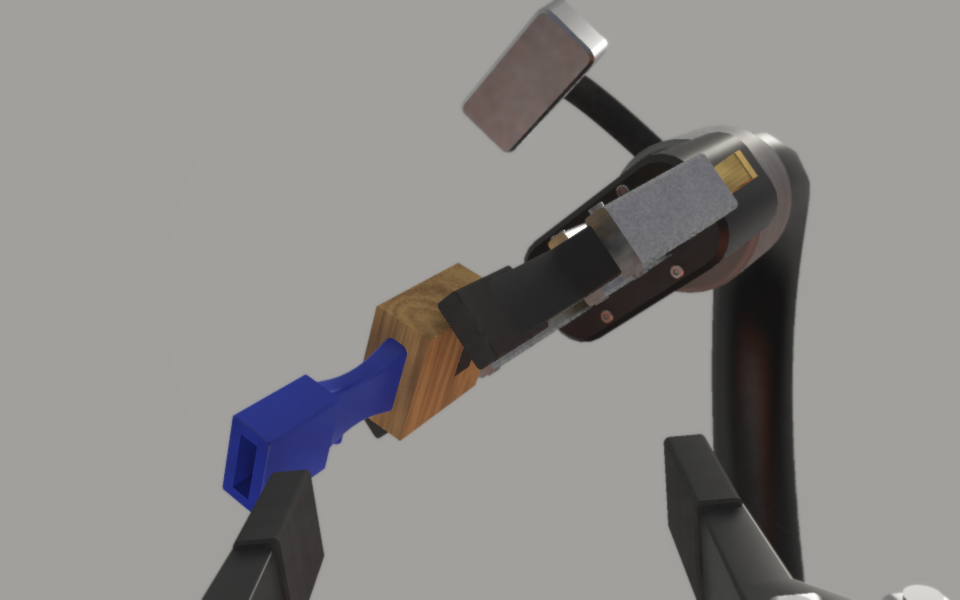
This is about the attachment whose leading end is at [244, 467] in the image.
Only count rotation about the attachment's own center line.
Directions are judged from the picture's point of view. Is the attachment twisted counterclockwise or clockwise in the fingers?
counterclockwise

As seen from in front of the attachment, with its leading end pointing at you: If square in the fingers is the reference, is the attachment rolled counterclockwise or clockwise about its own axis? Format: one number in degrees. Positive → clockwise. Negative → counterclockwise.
-29

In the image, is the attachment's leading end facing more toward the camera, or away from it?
toward

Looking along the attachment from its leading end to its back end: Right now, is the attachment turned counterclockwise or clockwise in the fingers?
counterclockwise
